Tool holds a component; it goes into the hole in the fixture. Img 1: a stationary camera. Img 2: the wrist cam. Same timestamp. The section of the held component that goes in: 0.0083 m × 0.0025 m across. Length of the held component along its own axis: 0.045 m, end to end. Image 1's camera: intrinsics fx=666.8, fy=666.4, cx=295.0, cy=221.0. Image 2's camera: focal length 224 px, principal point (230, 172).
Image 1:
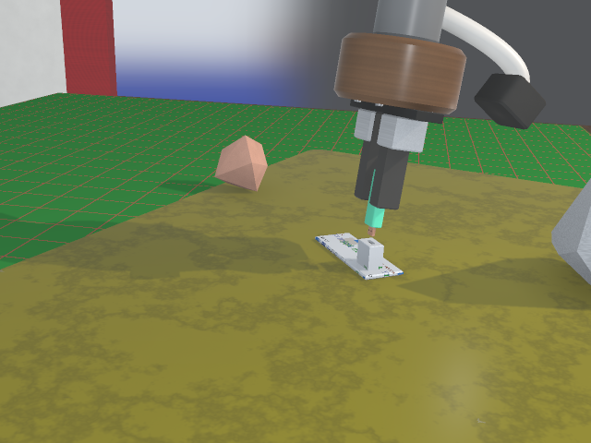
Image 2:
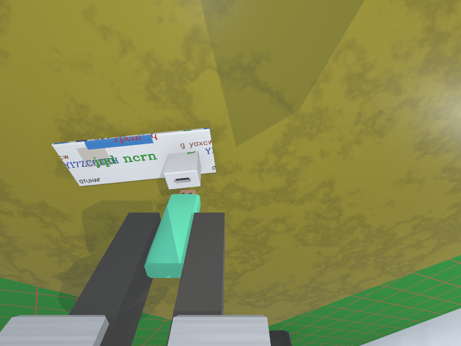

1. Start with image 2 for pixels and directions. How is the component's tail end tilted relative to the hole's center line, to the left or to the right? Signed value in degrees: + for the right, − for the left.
-6
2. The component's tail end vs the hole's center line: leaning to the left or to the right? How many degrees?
left, 6°
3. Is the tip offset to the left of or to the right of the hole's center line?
right
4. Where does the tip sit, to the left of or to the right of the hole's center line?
right
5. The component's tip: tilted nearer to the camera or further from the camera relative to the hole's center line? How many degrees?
further, 8°
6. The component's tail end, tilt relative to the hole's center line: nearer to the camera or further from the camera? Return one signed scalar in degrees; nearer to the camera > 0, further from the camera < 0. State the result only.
+8
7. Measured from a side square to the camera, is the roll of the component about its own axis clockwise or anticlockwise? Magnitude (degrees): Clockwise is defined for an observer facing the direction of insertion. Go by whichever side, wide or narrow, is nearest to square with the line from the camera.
anticlockwise, 18°
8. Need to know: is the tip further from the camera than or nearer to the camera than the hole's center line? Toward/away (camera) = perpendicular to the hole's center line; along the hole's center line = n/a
further
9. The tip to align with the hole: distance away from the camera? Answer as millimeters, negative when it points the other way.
-1.3
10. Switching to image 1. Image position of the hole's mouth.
(371, 242)
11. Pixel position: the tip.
(370, 235)
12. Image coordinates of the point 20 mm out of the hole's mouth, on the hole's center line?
(373, 215)
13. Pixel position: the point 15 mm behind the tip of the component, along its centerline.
(374, 214)
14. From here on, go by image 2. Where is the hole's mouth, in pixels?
(182, 180)
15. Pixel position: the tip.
(188, 191)
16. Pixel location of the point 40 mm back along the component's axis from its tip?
(169, 257)
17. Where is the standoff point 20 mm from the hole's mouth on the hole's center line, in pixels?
(178, 209)
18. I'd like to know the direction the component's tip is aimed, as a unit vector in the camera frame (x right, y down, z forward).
[0.00, -0.51, 0.86]
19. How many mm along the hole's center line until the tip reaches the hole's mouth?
6.6 mm
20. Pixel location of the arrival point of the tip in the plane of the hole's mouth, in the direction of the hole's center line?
(189, 183)
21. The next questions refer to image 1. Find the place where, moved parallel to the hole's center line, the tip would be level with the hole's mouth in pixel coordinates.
(370, 243)
